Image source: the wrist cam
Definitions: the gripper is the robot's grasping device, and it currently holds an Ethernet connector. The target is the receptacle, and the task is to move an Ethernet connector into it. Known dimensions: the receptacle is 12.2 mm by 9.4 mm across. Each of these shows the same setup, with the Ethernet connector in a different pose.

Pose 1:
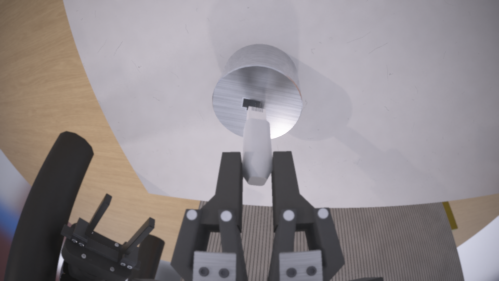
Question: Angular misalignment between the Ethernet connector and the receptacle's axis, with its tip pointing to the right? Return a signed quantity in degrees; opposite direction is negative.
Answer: -5.6
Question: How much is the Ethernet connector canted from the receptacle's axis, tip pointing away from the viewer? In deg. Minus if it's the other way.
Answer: -4.7
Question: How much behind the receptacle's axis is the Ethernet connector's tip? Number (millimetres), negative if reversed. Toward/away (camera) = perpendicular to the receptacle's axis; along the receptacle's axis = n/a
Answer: 2.4
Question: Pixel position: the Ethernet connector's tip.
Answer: (256, 111)
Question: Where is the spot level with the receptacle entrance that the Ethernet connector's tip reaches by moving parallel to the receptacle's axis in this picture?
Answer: (256, 107)

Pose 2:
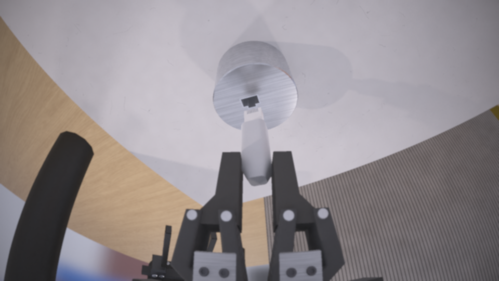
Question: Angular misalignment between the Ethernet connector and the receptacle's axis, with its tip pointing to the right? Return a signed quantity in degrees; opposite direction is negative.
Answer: 0.7
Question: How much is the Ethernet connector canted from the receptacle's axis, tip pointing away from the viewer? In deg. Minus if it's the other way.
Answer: -0.4
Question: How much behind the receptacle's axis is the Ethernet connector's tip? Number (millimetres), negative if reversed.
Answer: -0.7
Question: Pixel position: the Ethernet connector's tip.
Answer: (253, 112)
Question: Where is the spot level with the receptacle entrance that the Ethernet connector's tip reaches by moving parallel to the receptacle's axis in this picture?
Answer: (252, 100)

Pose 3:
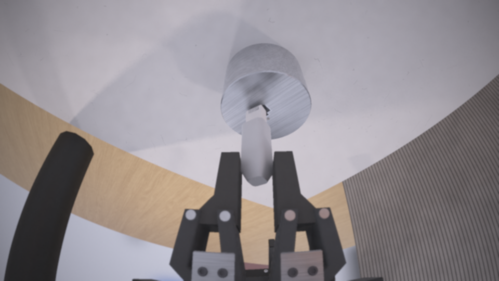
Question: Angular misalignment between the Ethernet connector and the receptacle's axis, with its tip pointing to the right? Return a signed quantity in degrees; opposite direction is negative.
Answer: 0.0
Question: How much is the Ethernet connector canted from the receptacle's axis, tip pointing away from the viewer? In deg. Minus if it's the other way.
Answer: 0.0
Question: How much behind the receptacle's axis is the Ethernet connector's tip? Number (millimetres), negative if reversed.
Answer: -2.7
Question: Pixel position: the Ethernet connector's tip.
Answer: (256, 110)
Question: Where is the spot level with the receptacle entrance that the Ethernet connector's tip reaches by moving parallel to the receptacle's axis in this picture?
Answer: (255, 108)

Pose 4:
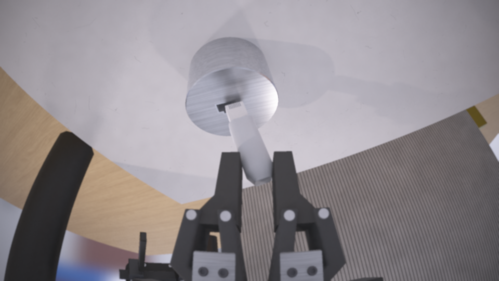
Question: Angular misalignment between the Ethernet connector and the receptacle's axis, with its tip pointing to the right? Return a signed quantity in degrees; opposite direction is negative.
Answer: -10.9
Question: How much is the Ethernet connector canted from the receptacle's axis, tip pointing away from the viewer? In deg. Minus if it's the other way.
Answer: -5.1
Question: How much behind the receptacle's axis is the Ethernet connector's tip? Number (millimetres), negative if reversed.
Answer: -2.3
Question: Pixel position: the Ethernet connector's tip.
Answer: (234, 106)
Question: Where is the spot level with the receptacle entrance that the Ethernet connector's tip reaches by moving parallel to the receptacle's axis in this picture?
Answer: (233, 103)

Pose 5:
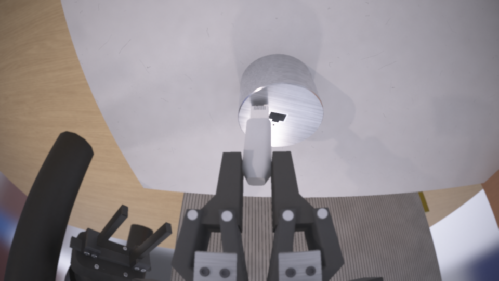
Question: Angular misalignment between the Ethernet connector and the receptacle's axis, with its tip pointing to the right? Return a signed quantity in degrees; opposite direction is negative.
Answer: 3.4
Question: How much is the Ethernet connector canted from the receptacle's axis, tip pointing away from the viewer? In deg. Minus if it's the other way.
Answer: -1.8
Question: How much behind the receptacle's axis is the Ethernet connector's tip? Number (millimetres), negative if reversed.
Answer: -11.0
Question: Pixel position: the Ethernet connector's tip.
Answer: (260, 109)
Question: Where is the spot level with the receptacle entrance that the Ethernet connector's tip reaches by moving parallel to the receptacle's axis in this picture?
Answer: (259, 106)

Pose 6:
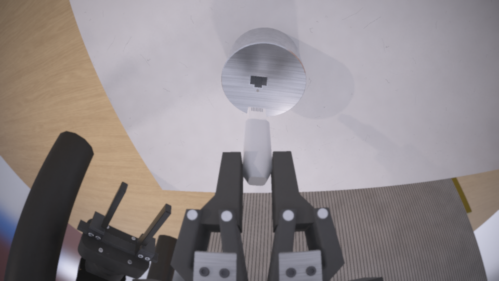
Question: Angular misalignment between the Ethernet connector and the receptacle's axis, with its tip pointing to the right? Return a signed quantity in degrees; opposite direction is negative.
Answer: -3.9
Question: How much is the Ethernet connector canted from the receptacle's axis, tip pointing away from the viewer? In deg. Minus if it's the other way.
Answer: -5.1
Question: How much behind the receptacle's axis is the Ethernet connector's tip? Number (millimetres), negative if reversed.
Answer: 11.5
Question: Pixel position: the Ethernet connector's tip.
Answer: (256, 111)
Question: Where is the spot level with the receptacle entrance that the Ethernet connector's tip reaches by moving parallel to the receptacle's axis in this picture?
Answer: (257, 94)

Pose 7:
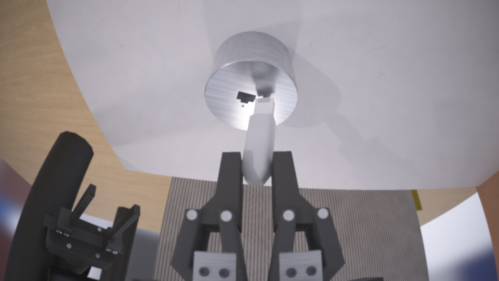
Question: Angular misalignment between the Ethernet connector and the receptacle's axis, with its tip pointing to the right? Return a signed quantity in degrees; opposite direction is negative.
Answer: 5.5
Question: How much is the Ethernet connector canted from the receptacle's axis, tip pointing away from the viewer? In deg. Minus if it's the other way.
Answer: -10.5
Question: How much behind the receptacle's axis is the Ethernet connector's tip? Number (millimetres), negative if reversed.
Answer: -1.2
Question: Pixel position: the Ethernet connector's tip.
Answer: (265, 100)
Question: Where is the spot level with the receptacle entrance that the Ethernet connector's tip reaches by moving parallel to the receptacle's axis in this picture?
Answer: (265, 96)

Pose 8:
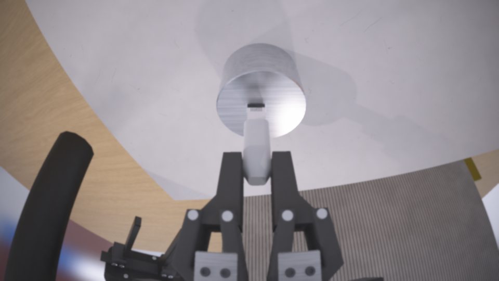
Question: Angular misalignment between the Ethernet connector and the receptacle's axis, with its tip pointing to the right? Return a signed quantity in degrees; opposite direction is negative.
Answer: 0.0
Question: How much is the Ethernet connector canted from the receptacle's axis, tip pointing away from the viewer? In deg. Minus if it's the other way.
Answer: 0.0
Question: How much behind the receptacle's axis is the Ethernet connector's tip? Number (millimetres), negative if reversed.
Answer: 0.0
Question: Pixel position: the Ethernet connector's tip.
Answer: (256, 111)
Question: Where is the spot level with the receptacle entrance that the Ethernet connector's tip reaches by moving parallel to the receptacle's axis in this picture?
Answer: (256, 107)
